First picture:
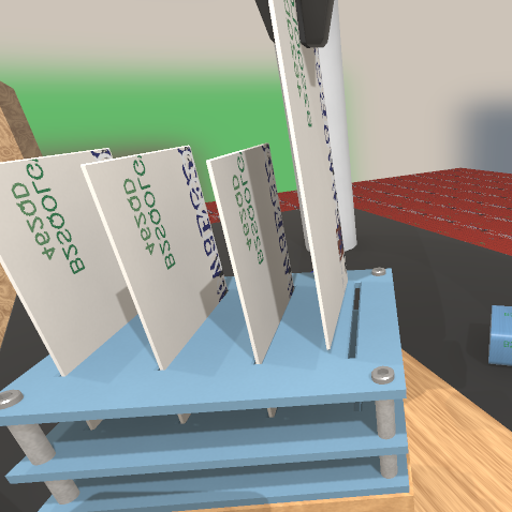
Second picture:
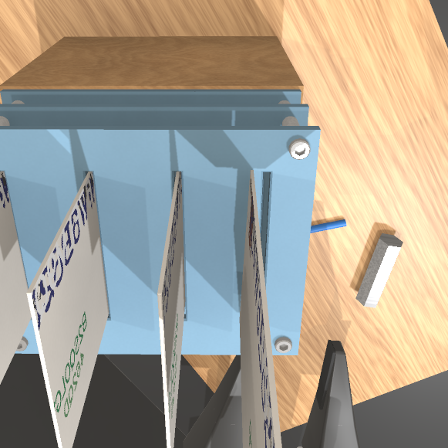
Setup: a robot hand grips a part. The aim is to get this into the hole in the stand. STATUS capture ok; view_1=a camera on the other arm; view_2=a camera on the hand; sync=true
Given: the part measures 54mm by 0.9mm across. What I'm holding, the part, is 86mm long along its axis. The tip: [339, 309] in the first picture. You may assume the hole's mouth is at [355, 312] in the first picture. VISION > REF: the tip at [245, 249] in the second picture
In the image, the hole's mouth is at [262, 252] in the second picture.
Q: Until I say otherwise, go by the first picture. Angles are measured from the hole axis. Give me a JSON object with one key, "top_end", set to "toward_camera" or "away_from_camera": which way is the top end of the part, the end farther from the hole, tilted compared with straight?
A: {"top_end": "away_from_camera"}

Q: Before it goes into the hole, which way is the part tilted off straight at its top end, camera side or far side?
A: Far side

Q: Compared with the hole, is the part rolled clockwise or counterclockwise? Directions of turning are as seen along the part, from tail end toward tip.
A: clockwise

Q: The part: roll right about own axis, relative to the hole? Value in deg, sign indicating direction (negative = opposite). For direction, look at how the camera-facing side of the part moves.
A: -2.0

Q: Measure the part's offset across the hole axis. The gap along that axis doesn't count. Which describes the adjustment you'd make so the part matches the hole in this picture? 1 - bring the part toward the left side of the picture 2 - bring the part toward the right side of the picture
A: 2

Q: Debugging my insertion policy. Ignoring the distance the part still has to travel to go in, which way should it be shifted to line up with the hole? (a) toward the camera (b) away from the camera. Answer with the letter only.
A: a
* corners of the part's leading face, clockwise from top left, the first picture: [345, 282], [347, 282], [330, 347], [327, 347]
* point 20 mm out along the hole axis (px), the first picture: [349, 256]
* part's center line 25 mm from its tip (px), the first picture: [328, 236]
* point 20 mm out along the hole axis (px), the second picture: [269, 295]
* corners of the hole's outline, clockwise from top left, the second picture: [263, 173], [270, 173], [262, 319], [256, 319]
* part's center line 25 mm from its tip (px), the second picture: [248, 303]
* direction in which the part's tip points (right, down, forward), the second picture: [0.04, -0.42, 0.91]
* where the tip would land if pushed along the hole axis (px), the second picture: [245, 247]
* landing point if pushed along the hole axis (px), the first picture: [339, 311]
